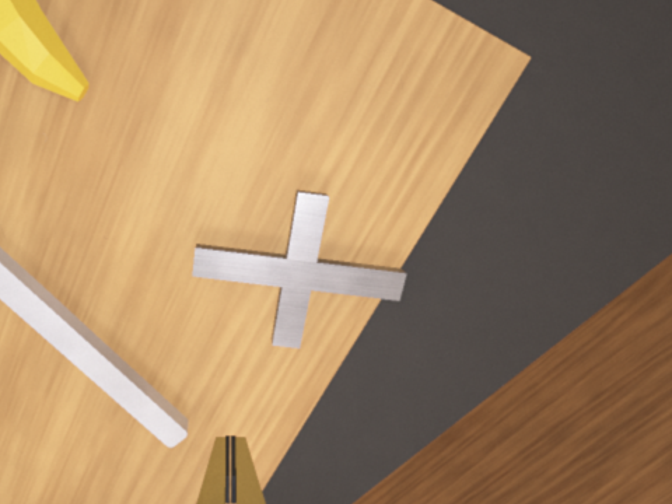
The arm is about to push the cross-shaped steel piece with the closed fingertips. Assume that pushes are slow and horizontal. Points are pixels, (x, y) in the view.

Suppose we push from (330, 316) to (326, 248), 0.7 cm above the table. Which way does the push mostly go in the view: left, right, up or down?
up

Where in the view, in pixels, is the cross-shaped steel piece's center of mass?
(298, 272)

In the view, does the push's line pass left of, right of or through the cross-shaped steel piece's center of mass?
Right of it

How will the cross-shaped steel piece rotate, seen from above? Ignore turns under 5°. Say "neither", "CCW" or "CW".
CCW
